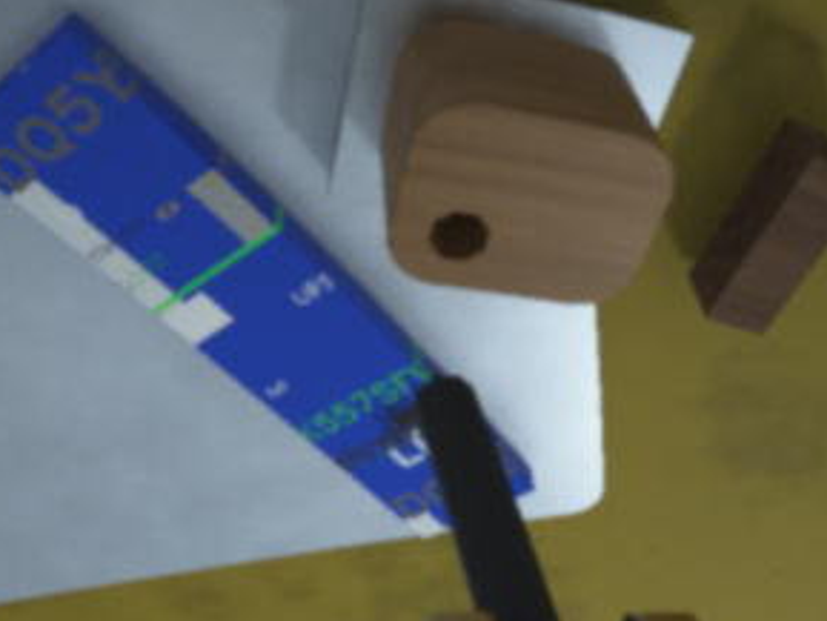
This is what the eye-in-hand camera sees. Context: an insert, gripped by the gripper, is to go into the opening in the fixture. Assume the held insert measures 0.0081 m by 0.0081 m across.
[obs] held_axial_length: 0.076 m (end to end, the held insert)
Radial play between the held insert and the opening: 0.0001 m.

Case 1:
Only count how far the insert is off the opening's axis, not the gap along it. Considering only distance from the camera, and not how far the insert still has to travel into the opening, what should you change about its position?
Move it closer to the camera

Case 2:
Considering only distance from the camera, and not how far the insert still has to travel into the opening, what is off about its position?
It is too far from the camera

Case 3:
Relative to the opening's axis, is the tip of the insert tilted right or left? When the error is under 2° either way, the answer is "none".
left

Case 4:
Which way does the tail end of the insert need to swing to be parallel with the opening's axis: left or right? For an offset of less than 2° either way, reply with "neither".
left

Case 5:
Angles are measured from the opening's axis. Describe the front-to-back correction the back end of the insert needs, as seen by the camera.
Leaning away from the camera

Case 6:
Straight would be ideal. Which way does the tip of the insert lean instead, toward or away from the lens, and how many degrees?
Away from the lens, 3°

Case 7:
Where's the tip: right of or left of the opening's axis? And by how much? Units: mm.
left, 5.1 mm

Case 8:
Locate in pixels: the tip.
[443, 398]

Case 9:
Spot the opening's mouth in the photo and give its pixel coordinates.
[459, 236]

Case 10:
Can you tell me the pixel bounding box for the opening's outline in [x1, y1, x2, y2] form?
[428, 212, 489, 260]

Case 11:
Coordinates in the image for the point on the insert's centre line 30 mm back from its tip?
[501, 568]

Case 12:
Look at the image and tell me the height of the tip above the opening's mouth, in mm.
20.6 mm

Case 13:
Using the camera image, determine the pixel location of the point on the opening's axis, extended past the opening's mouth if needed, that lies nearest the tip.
[474, 331]

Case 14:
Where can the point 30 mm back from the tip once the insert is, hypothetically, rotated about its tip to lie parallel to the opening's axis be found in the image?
[463, 582]

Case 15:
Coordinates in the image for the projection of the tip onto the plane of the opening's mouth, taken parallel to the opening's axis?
[432, 301]
